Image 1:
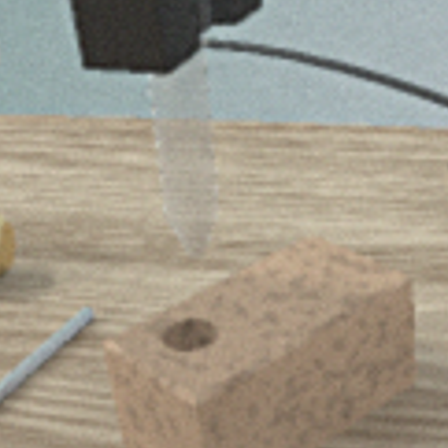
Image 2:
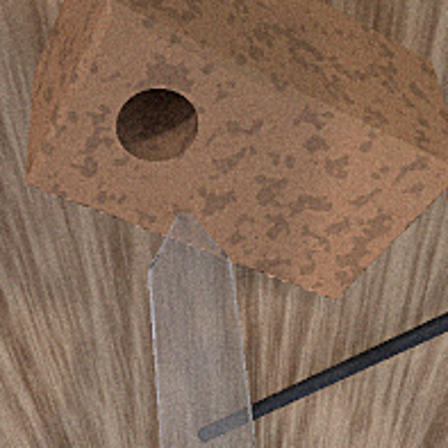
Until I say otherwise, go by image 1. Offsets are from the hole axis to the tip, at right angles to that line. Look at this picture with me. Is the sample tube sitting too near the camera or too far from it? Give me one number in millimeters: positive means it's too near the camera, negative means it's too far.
-1.7 mm

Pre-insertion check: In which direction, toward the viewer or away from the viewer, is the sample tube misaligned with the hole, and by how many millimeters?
Away from the viewer, 1.7 mm

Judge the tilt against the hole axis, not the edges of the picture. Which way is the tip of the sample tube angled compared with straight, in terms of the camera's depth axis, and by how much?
Toward the camera, 2°

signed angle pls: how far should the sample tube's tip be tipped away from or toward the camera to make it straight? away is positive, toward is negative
+2°

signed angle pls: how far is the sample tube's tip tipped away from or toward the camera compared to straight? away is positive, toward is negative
-2°

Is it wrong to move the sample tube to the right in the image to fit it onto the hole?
Yes

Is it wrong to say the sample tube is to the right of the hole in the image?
No
